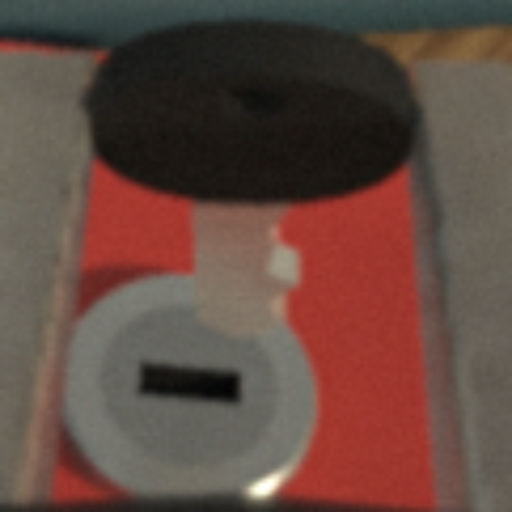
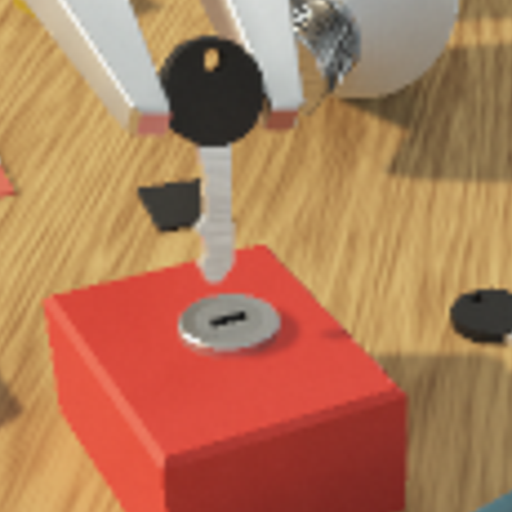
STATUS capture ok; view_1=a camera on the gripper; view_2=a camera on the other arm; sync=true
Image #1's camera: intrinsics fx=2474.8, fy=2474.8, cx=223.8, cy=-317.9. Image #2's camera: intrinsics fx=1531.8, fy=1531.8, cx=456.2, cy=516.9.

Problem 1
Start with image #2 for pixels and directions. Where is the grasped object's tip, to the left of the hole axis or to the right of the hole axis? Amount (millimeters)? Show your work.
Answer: Tip at (212, 281), hole at (228, 319)
Gap along the axis ≈ 9.0 mm
Pushed straight in, it lands at (215, 322)
Its miss has a component of 13.6 px to the left
Scale that way ≈ 5.32 px/mm
Offset = 13.6 / 5.32 = 2.6 mm
Answer: 2.6 mm left
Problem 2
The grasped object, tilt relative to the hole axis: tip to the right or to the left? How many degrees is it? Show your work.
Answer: Tip at (212, 281)
30 mm back along its center line: (211, 116)
If it were straight, that would be at (201, 131)
The difference has a component of 10.9 px to the right
At about 5.76 px/mm, that's 10.9 / 5.76 = 1.9 mm
Its top leans asin(1.9 / 30) = 4° that way, so its tip points to the left
Answer: 4° left
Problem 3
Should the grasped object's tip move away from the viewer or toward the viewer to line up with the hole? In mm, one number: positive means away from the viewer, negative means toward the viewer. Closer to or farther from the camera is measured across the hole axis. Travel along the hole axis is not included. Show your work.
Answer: Image #2: tip at (212, 281), hole at (228, 319)
Image #1: tip at (247, 320), hole at (189, 383)
Let g be the gap along the axis, d the offset away from image #2's camera, and s the offset to the right in image #2
s ≈ -2.6 mm
In image #2 it looks 7.1 mm out along the axis: 0.84 g + 0.54 d = 7.1
In image #1 it looks 5.2 mm out along the axis: 0.54 g - 0.83 d + 0.12 s = 5.2
Solving: g = 9.0 mm, d = -0.8 mm
Answer: 0.8
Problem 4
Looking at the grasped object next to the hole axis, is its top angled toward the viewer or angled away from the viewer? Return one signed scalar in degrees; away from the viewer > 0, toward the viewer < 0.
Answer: 16
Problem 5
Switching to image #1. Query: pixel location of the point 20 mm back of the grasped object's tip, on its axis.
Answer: (249, 210)
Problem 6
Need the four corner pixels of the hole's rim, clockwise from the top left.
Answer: (139, 362), (240, 372), (240, 405), (138, 395)
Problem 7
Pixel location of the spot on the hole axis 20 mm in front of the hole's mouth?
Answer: (236, 222)
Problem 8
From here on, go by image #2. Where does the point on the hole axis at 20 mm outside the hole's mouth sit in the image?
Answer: (222, 225)
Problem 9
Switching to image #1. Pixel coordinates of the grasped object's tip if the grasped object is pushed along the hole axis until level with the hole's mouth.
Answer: (226, 389)
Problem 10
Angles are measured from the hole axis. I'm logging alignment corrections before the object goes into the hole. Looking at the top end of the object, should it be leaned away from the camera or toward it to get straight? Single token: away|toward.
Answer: away
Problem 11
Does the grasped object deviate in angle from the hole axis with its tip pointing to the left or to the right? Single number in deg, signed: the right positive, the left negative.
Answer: 6
